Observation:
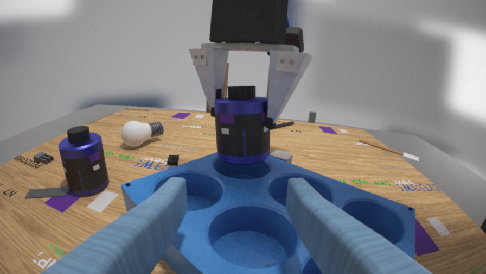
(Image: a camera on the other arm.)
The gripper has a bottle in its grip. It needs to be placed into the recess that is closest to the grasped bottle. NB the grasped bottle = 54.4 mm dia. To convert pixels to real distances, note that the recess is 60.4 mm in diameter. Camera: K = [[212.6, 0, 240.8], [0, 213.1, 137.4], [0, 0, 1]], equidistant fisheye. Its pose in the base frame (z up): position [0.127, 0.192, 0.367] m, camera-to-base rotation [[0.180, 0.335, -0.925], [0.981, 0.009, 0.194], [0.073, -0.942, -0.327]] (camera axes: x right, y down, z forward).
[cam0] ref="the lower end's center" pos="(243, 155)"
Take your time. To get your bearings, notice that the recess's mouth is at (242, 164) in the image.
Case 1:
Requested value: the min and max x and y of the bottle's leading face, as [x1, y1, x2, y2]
[219, 148, 267, 164]
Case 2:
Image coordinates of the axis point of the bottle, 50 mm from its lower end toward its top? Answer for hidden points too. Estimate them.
(242, 107)
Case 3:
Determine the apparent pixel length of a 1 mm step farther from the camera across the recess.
0.4
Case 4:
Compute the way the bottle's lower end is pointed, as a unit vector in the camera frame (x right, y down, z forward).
[0.03, 0.97, 0.26]
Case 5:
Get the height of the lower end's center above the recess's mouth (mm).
11 mm
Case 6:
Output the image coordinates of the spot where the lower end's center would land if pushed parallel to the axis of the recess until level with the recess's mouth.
(242, 165)
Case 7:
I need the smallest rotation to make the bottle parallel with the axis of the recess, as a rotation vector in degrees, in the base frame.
[-5, 5, 0]
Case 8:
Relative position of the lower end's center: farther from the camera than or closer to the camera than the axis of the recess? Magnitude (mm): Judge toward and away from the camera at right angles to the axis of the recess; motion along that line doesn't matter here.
Hard to tell from this view: probably between 8 mm closer and 3 mm farther. A closer look or another angle would help.
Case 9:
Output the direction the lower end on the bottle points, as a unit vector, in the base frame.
[0.09, 0.09, -0.99]
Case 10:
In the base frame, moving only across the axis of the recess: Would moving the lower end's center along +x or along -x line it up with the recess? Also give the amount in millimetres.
Hard to tell from this view: probably between 5 mm -x and 5 mm +x. A closer look or another angle would help.
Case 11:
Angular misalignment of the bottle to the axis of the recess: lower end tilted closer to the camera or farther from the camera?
Closer
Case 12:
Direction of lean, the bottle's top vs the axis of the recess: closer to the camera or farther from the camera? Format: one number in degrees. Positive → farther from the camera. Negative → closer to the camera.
4
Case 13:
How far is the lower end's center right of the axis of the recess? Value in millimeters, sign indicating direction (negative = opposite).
1
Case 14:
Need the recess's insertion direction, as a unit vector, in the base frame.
[0.00, 0.00, -1.00]
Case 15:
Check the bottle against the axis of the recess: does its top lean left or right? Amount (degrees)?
Left, 6°
